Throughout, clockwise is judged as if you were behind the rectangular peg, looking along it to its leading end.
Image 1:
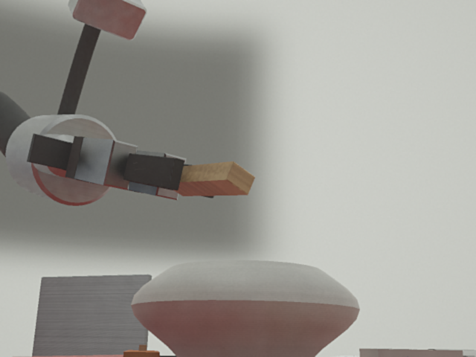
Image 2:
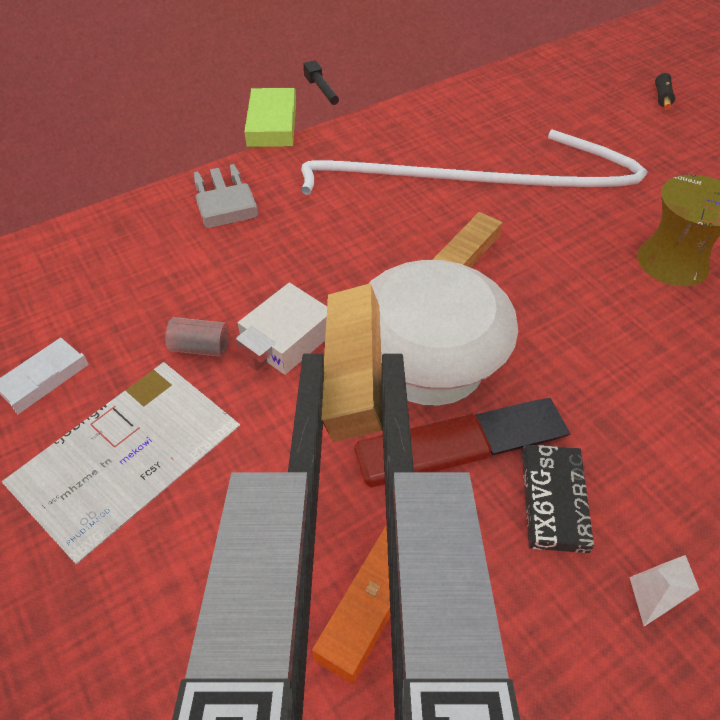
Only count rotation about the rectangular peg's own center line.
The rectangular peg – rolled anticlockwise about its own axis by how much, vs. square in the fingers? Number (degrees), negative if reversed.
18

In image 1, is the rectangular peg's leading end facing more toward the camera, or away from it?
Toward

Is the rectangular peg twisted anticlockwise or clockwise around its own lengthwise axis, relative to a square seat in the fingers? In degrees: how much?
18° anticlockwise
